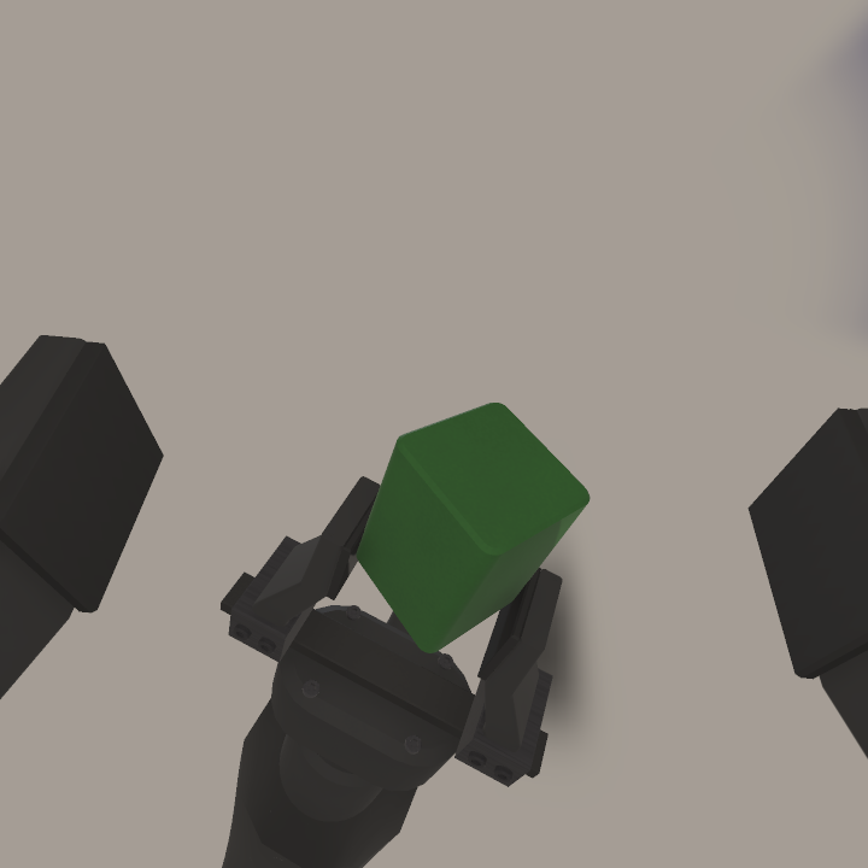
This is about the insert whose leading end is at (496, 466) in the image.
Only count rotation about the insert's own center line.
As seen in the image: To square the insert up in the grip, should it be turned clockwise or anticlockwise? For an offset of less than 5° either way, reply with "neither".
anticlockwise

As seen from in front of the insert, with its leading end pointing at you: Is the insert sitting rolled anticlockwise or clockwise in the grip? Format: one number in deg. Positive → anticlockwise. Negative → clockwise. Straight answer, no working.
-30

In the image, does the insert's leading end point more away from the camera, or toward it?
toward

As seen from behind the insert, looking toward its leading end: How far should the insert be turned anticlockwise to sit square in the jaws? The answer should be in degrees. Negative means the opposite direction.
-30
